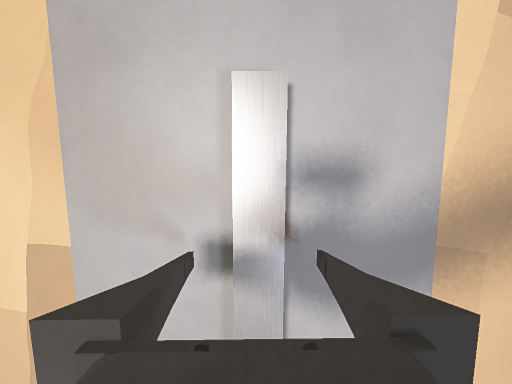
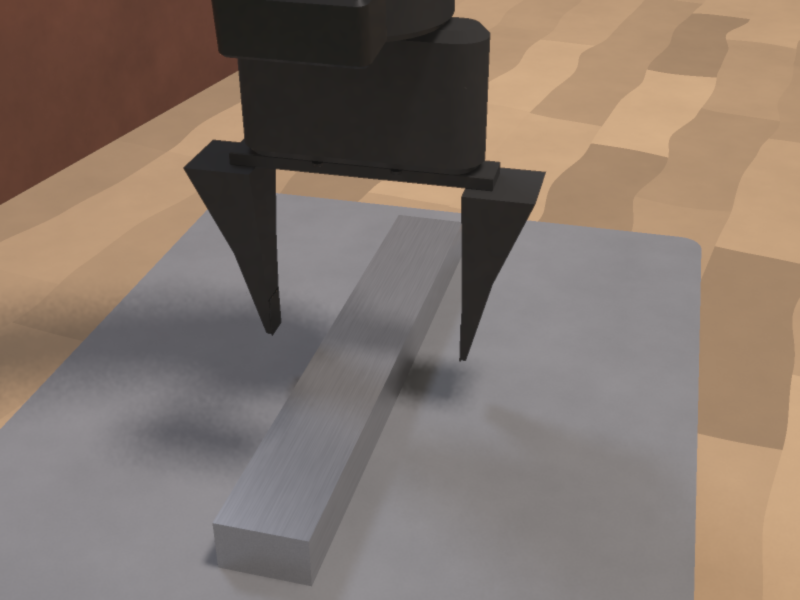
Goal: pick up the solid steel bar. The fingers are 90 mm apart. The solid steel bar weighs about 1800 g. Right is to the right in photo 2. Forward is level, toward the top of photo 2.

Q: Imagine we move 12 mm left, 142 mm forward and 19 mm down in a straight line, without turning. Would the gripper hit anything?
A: Yes
